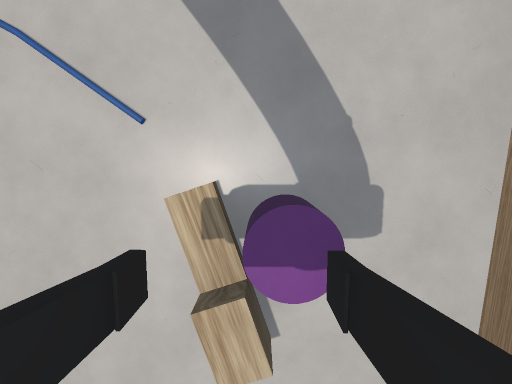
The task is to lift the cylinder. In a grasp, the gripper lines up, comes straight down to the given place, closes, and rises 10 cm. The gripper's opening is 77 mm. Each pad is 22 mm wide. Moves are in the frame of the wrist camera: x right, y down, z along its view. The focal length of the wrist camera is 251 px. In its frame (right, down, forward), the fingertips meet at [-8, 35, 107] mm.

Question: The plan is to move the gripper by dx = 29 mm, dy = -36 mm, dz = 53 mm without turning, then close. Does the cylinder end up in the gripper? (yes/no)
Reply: no

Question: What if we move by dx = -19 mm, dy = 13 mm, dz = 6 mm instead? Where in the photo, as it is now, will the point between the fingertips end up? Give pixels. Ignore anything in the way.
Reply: [195, 298]

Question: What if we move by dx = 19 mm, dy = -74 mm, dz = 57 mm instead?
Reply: [271, 133]

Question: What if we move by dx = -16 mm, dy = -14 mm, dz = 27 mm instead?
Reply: [211, 232]
